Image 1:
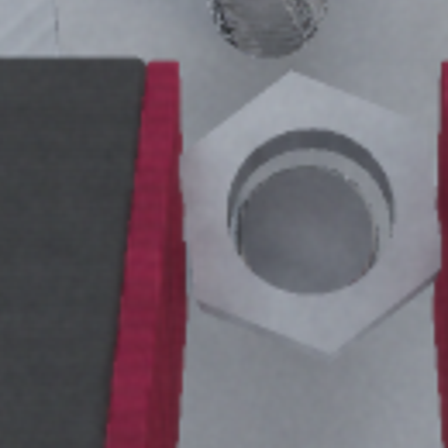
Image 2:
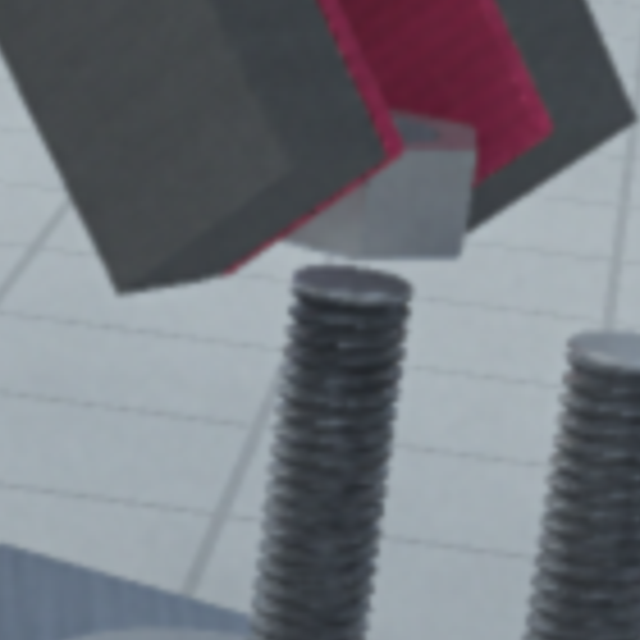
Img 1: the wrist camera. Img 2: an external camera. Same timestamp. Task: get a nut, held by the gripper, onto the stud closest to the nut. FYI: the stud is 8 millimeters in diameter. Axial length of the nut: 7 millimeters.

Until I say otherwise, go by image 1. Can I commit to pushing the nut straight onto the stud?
Yes. It's lined up and straight, so guide it straight on.
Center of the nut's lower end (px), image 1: (310, 227)
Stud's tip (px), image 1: (307, 234)
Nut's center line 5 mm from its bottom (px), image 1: (310, 215)
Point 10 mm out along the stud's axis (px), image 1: (306, 210)
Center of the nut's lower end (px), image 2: (357, 236)
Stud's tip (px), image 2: (353, 278)
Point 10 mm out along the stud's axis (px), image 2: (374, 119)
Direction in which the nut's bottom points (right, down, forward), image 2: [-0.09, 0.92, 0.39]
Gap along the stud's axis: 3 mm
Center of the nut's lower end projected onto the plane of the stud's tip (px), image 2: (351, 279)
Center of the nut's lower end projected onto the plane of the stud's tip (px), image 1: (310, 234)
